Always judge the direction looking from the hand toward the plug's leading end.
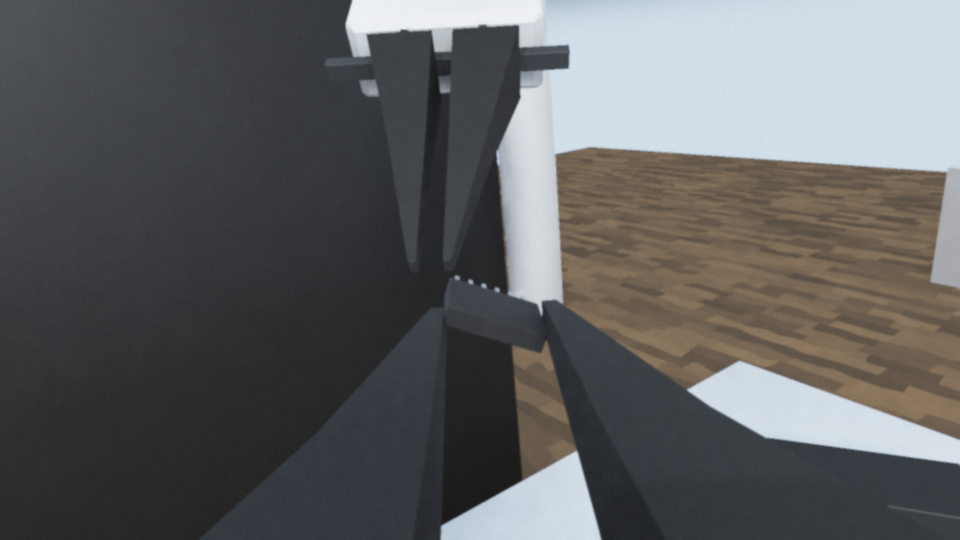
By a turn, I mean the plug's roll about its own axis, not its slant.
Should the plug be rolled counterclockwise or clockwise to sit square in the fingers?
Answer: counterclockwise
